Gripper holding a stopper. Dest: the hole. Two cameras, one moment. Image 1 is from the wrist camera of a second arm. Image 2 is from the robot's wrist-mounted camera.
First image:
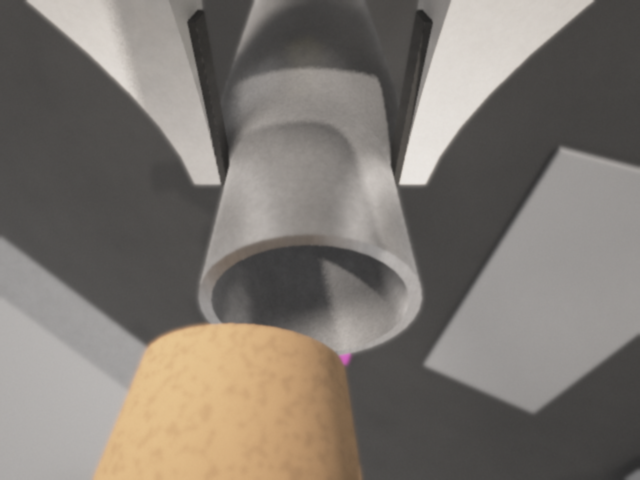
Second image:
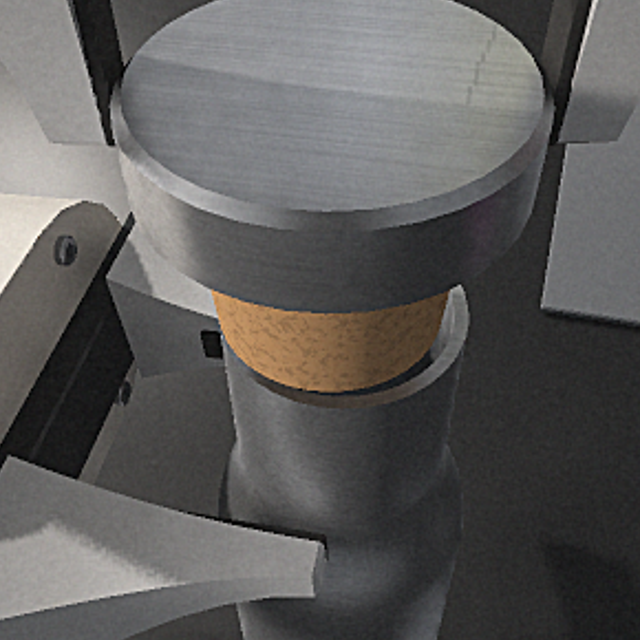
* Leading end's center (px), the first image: (246,372)
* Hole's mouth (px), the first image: (310,309)
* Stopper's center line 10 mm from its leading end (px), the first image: (236,467)
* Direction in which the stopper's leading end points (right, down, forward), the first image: [0.00, -0.75, 0.67]
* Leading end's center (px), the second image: (330,301)
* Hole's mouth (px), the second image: (342,306)
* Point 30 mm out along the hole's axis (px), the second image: (345,92)
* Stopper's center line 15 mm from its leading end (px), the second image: (330,192)
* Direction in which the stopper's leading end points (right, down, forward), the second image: [0.02, 0.69, 0.72]
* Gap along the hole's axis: 9.0 mm
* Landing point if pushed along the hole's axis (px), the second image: (330,354)
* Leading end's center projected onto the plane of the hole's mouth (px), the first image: (254,309)
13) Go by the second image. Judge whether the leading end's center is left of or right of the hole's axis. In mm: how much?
1.5 mm left
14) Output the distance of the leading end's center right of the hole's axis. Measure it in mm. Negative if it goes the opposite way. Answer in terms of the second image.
-1.5
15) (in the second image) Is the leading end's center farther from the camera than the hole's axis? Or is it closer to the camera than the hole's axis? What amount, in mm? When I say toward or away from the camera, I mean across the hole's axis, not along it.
7.6 mm closer
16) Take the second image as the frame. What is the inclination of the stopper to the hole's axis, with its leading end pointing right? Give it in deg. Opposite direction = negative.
0
